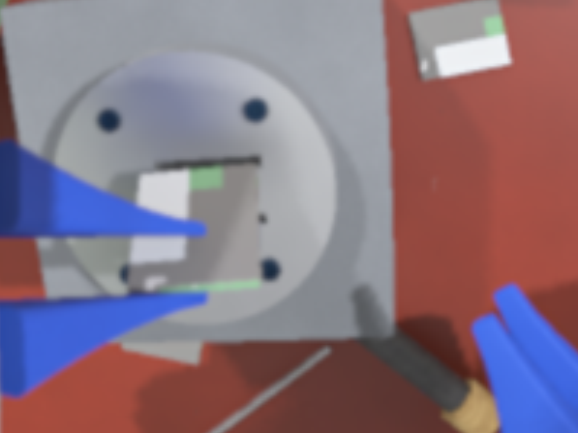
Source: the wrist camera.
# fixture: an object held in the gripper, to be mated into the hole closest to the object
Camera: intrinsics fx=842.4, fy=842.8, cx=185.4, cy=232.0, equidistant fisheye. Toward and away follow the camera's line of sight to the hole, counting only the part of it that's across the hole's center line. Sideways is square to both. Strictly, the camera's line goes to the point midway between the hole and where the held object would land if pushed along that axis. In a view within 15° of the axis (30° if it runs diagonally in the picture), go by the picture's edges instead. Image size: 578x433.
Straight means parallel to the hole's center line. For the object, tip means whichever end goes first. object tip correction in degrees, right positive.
17
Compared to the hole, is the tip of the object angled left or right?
Left.
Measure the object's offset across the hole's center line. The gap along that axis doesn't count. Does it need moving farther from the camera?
Yes.
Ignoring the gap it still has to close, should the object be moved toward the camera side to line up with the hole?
No
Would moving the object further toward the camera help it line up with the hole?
No
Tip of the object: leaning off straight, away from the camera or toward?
Toward
